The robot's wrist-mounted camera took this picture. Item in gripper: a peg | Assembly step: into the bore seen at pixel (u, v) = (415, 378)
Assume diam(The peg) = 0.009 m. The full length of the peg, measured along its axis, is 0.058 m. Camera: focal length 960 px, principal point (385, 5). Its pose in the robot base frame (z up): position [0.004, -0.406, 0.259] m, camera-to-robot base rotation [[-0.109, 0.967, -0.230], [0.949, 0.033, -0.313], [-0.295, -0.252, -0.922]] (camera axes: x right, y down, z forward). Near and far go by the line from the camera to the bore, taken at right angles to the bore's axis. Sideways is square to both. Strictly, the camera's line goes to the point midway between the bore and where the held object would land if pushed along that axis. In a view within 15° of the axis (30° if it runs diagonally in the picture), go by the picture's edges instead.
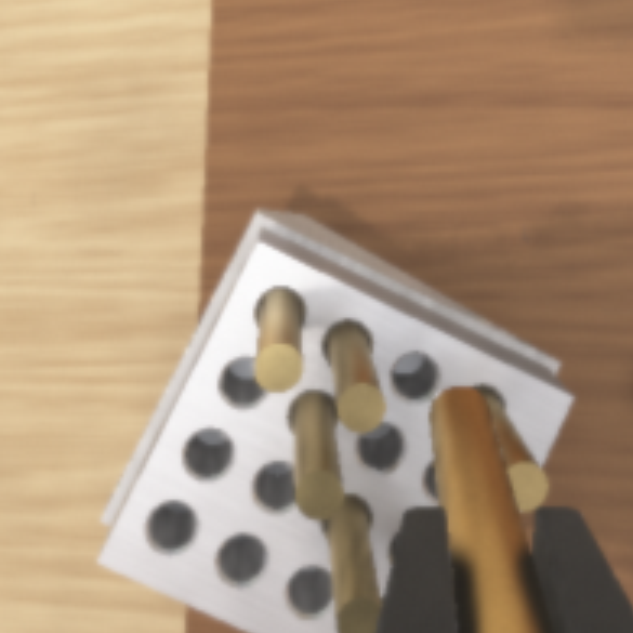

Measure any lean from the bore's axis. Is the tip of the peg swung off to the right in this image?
Yes.

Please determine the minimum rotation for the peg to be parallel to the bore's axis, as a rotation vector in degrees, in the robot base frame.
[-6, -1, 2]

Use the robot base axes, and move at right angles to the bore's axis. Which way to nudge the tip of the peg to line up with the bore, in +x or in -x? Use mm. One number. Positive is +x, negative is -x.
20

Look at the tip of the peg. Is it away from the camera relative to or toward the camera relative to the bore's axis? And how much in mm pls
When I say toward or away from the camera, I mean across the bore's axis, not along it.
21 mm toward

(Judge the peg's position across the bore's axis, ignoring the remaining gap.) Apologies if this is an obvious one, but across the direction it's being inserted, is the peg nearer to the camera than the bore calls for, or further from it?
nearer

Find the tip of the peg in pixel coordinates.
(460, 417)

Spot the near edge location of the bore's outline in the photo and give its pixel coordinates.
(405, 357)

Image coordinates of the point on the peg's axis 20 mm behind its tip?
(472, 481)

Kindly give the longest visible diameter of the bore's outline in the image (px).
46

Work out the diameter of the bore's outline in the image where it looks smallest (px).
44

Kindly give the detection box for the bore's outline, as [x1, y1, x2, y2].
[392, 355, 437, 400]

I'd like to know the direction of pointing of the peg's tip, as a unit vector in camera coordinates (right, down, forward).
[0.00, 0.04, 1.00]

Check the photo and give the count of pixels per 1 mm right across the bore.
4.5

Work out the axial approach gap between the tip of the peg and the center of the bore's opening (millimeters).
82

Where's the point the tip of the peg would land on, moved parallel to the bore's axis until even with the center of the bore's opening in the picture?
(394, 284)

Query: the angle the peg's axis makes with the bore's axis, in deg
6.1
